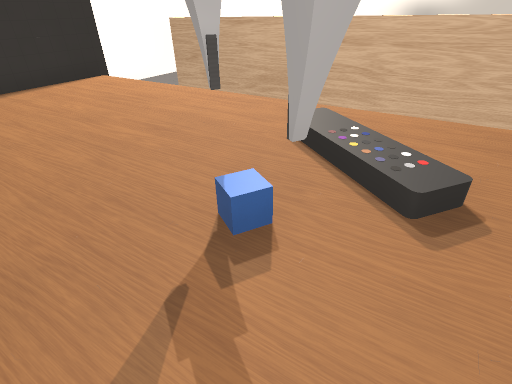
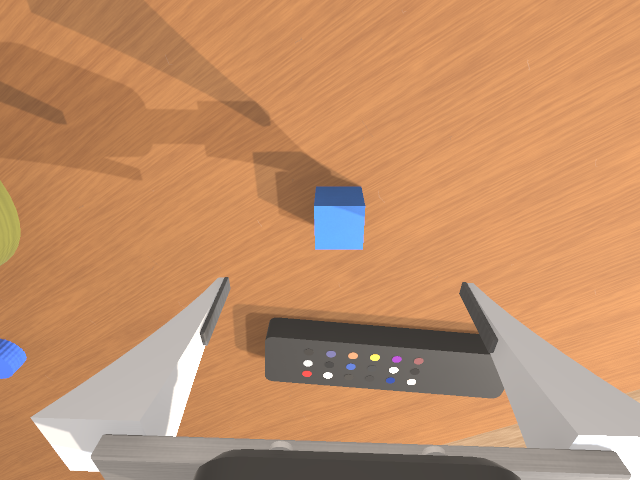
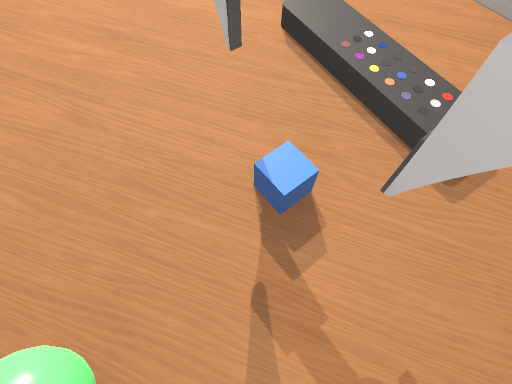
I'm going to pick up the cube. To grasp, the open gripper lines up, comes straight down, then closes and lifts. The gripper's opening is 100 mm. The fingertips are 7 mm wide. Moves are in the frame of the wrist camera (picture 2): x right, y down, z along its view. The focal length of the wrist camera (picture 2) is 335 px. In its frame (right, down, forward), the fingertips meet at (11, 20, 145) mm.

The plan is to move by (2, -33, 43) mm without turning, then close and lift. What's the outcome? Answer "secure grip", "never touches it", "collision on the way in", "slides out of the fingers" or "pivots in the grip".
secure grip
